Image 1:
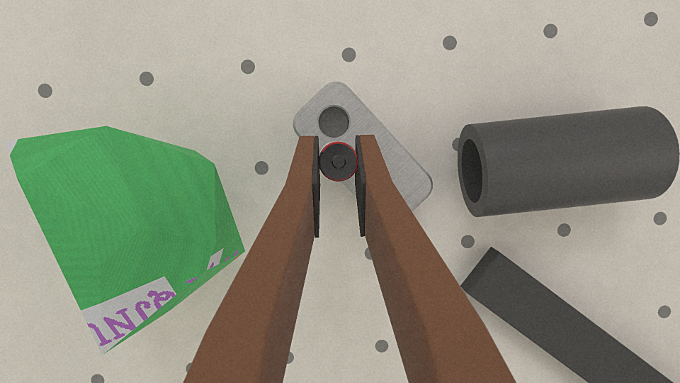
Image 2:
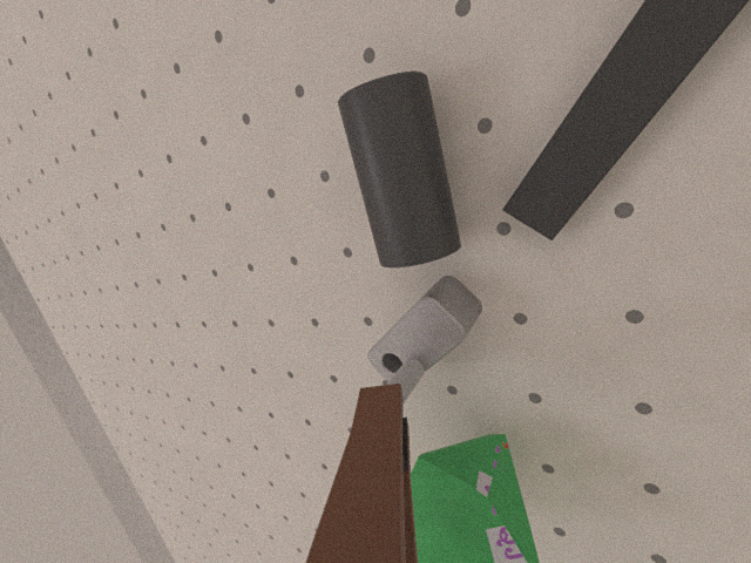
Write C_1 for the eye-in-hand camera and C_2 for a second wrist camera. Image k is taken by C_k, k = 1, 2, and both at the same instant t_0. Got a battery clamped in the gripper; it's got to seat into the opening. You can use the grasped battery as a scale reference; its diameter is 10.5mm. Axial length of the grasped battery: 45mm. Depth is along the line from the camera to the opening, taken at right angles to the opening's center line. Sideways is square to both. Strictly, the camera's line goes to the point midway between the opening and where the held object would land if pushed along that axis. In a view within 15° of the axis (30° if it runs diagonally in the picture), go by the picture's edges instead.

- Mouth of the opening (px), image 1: (333, 122)
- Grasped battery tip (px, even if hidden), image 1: (333, 155)
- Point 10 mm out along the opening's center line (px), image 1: (333, 120)
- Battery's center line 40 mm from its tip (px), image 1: (337, 161)
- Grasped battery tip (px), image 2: (414, 368)
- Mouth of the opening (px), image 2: (392, 364)
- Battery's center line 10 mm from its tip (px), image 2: (405, 380)
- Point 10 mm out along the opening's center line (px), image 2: (382, 375)
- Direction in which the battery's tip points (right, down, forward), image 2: [0.49, -0.33, 0.81]
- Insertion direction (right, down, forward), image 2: [0.50, -0.35, 0.79]
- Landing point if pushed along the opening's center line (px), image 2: (414, 367)
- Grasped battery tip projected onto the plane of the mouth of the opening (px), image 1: (333, 155)
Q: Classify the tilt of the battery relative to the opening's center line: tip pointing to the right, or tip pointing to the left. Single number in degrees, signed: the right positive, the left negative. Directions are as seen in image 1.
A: -1
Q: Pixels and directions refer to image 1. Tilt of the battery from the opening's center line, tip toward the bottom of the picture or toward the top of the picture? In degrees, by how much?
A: Up, 1°
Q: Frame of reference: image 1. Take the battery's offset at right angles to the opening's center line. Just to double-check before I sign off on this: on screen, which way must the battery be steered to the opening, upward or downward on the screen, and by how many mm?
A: Upward, 12.2 mm
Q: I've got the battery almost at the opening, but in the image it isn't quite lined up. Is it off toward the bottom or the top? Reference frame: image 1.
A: bottom
